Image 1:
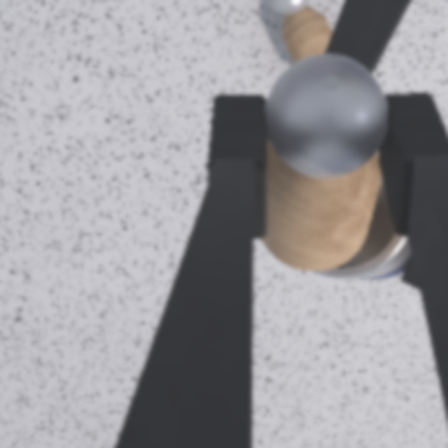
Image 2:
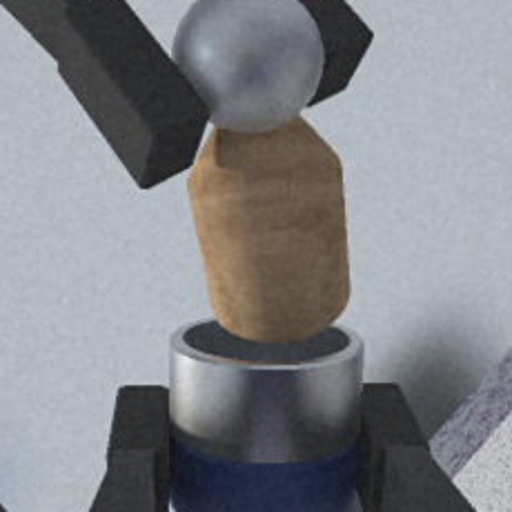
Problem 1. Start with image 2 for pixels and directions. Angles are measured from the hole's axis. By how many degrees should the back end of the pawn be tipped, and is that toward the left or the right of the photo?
7°, toward the right.
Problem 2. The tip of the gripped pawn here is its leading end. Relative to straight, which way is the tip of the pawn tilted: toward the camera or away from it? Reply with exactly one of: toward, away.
away
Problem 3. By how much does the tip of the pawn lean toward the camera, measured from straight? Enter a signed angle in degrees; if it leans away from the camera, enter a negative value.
-29°
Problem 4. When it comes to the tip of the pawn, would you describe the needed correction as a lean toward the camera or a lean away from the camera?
Toward
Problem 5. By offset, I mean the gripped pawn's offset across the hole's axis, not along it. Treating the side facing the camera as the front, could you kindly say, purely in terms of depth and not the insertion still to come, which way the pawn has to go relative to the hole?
Toward the front
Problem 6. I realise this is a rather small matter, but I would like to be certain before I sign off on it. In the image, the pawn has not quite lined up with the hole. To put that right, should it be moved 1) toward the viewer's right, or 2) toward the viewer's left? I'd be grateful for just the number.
2
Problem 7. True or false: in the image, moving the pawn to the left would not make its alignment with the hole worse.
True
